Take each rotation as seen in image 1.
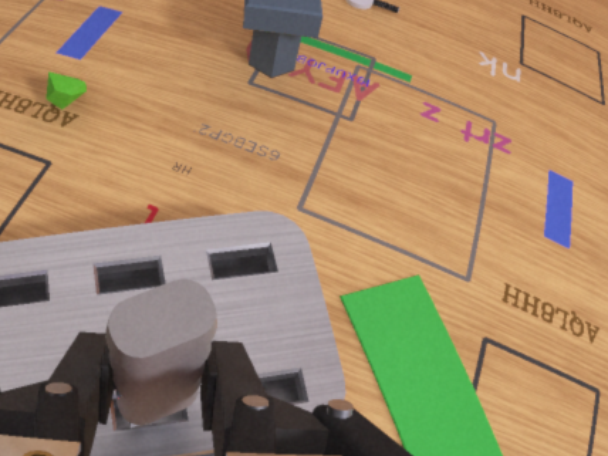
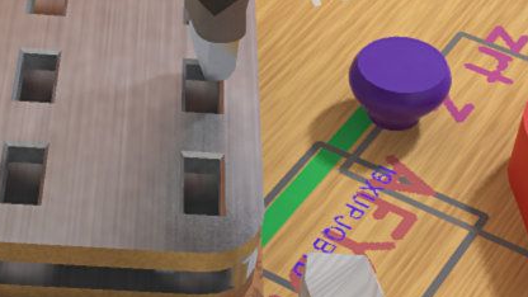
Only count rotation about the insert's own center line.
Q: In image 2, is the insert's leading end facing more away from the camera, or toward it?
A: Away

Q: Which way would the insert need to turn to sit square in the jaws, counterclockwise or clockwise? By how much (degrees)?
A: Clockwise, 26.8°

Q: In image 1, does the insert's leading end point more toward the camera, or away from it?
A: Away
